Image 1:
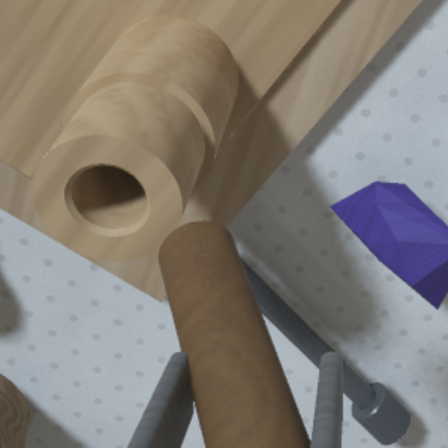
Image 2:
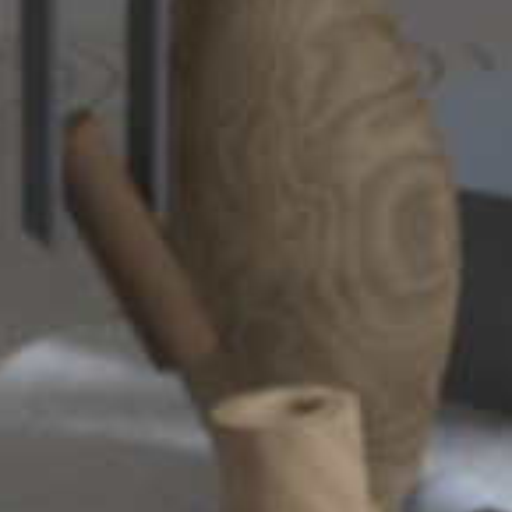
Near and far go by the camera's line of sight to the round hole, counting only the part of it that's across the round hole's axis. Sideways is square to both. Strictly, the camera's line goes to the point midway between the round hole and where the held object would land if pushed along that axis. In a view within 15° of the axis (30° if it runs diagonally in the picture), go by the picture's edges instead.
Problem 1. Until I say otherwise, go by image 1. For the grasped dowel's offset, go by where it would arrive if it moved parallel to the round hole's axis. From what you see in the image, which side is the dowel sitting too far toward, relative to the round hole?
The right

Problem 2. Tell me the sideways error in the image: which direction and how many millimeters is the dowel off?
Right, 16.8 mm

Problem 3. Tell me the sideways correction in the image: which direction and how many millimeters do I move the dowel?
Left, 16.8 mm

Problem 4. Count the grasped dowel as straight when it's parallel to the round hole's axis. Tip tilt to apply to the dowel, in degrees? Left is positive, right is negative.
-21°

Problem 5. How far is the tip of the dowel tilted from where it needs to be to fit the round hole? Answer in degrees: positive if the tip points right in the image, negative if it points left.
-21°
